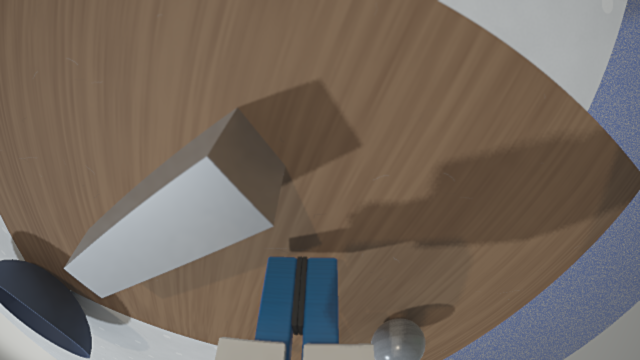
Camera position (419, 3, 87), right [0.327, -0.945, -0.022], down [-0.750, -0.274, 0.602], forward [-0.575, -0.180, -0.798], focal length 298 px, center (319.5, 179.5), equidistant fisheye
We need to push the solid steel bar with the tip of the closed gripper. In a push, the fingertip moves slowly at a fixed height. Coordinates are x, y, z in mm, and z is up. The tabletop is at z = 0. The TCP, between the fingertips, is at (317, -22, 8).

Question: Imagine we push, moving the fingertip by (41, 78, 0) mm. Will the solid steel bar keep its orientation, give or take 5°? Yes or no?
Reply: No

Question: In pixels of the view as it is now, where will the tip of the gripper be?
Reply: (126, 132)

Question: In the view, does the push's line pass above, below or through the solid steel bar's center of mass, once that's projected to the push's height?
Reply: Above it
